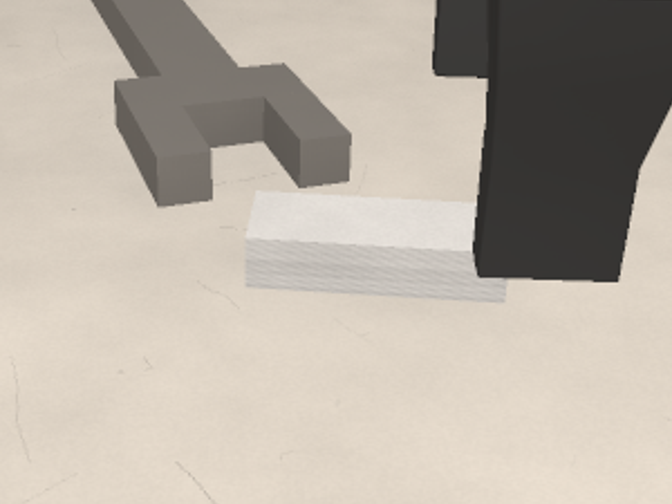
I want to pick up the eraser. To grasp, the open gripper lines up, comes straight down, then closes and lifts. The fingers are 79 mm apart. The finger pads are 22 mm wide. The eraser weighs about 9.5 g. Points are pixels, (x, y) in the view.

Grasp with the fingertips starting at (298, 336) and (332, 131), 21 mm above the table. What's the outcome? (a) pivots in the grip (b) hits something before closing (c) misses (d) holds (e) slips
c
